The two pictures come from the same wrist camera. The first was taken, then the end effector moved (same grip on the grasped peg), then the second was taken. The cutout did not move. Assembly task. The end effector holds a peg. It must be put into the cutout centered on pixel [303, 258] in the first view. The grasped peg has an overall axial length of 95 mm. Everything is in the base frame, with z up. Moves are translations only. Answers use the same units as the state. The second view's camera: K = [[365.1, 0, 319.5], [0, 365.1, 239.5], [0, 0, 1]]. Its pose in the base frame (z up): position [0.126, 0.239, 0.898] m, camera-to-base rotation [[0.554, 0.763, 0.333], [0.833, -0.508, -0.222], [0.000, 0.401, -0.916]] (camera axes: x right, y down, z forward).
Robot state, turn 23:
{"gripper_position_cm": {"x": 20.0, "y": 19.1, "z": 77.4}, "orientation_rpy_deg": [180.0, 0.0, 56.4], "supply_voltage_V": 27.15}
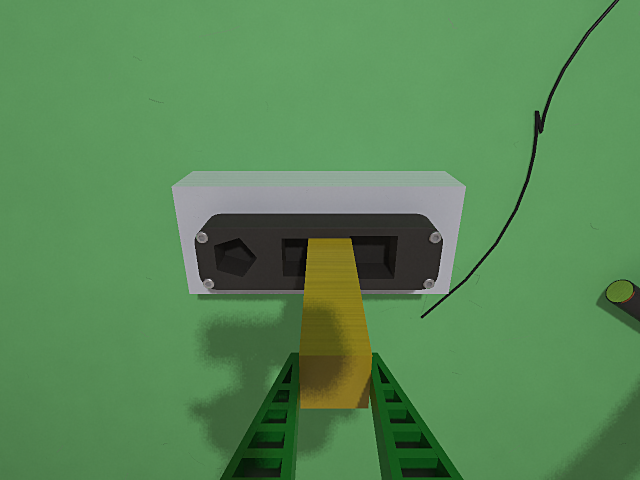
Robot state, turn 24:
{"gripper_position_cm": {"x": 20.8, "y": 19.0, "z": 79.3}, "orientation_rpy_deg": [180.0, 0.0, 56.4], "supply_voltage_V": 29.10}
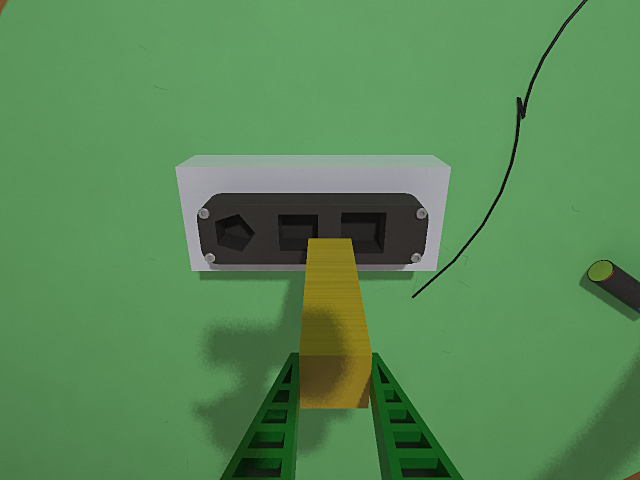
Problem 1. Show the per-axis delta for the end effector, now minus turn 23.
{"x": 0.8, "y": -0.1, "z": 1.9}
